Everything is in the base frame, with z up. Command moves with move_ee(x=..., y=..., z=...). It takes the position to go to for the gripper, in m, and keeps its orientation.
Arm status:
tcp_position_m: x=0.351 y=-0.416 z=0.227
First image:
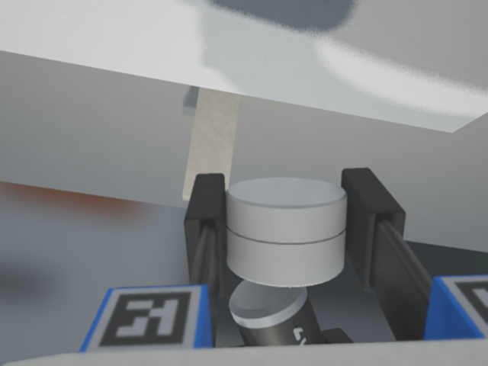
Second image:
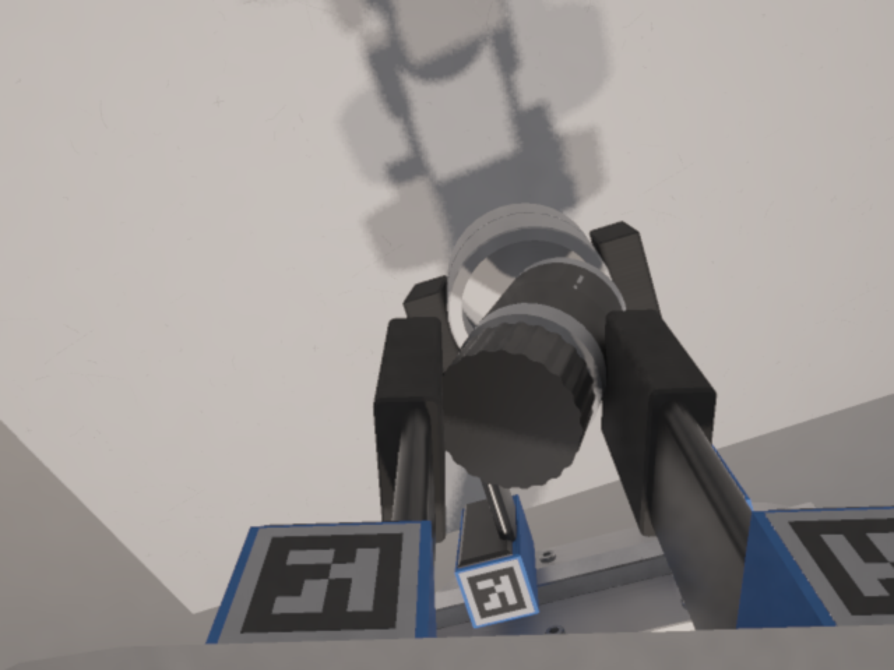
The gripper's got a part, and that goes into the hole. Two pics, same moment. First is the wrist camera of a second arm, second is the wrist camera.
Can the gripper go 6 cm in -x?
move_ee(x=0.291, y=-0.416, z=0.227)
